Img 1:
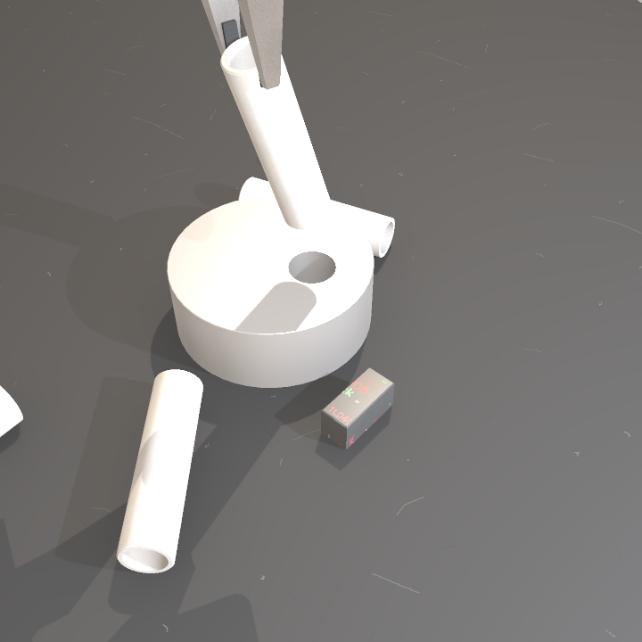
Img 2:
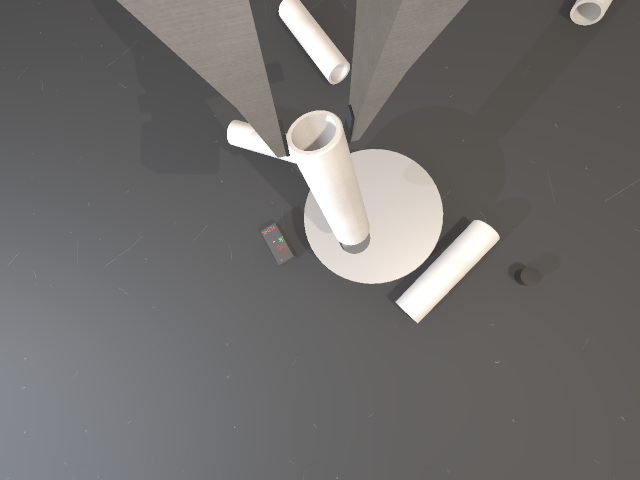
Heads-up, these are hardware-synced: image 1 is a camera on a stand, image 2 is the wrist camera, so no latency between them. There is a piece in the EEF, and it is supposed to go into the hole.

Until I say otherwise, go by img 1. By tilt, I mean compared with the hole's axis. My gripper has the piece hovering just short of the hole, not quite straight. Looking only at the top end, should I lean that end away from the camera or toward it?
Away from the camera.

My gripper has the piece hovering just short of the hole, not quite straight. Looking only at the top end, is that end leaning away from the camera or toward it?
Toward the camera.

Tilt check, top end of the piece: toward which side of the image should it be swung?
Right

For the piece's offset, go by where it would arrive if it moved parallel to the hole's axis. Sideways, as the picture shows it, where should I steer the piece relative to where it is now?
Further right

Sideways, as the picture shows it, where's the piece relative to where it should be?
Too far left
